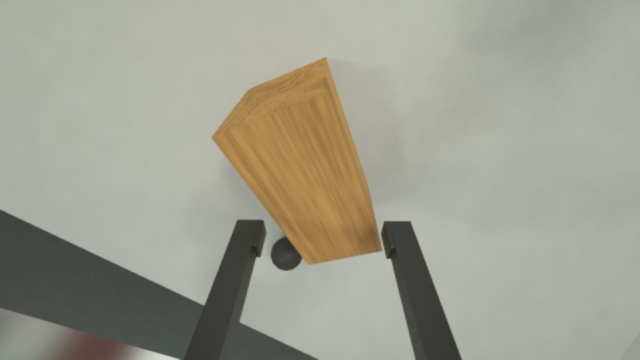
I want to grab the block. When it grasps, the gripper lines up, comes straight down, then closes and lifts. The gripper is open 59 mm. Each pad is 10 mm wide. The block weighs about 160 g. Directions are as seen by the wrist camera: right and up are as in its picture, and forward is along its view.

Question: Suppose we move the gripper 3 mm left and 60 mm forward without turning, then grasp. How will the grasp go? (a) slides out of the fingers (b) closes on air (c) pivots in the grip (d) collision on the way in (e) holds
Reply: a
